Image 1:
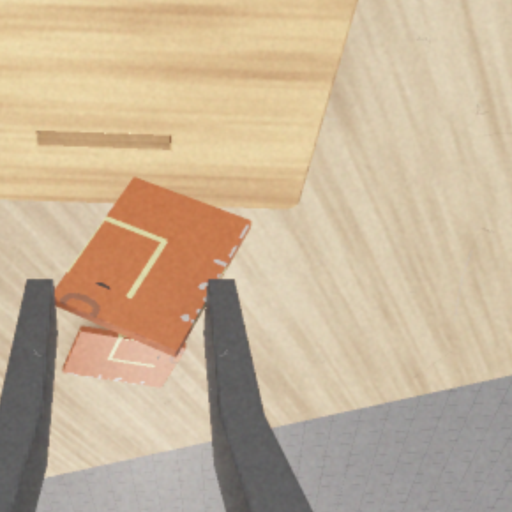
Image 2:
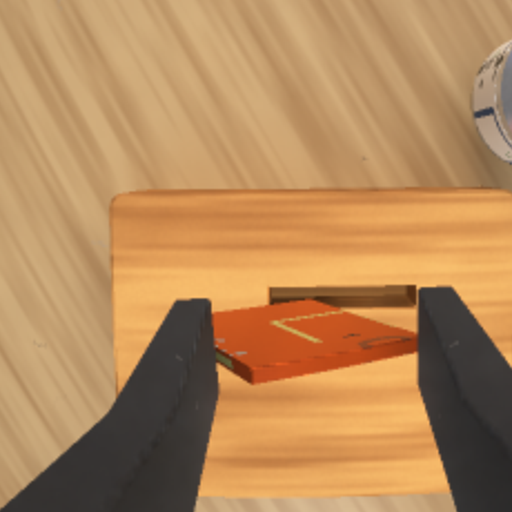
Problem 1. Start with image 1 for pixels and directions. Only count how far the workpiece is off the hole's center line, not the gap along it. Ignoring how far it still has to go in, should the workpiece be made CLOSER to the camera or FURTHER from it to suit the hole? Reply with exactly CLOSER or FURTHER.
CLOSER
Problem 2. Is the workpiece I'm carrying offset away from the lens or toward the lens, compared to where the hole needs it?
It's offset away from the lens.
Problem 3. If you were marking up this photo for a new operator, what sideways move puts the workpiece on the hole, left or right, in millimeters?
Left, 16.6 mm
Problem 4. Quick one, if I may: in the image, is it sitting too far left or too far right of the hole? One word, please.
right
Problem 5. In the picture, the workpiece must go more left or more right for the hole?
More left
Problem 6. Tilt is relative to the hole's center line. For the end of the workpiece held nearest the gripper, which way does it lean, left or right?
left
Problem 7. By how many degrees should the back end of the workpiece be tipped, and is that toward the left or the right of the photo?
27°, toward the right.
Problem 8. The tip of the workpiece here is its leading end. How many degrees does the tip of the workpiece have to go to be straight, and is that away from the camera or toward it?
2°, toward the camera
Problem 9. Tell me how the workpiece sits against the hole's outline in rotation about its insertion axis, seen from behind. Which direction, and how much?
Counterclockwise, 2 degrees
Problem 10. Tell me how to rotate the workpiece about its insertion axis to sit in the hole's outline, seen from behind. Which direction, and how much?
Clockwise, 2 degrees
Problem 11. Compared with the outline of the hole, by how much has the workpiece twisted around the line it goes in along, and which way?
Anticlockwise, 2°.
